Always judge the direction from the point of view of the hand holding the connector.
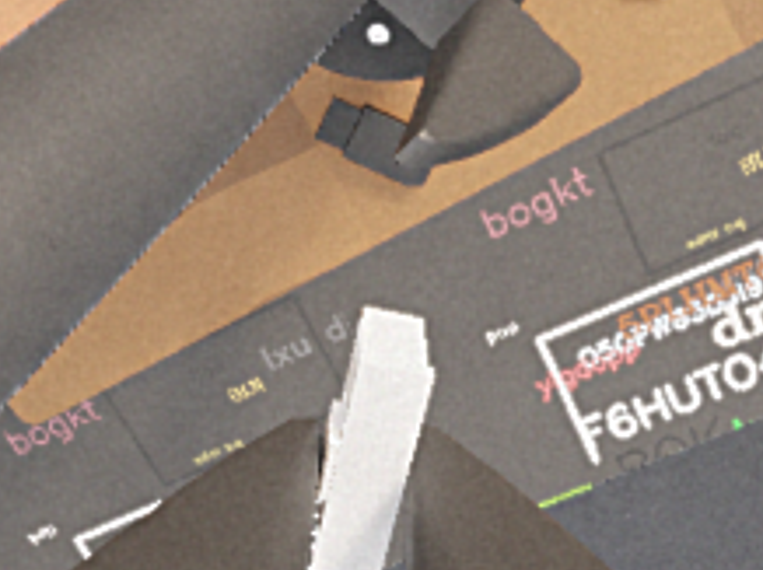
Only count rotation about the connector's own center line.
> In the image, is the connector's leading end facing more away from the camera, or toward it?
Away
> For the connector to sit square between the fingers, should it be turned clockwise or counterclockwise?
Counterclockwise
